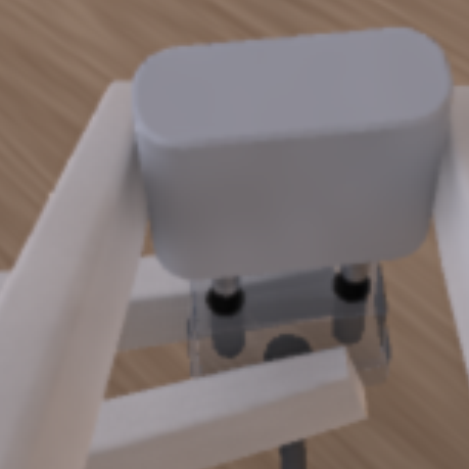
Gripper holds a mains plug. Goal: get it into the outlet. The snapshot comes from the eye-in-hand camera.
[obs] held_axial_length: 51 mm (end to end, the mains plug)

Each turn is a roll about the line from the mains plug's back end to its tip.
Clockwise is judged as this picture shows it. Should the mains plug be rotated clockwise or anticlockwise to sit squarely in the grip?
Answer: Clockwise
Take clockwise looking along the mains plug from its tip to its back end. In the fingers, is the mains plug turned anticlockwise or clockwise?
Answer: Clockwise
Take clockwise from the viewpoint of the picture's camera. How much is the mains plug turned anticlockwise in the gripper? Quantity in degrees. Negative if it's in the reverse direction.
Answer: 7
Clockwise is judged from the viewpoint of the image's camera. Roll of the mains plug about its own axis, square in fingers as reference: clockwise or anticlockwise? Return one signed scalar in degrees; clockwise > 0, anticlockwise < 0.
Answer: -7
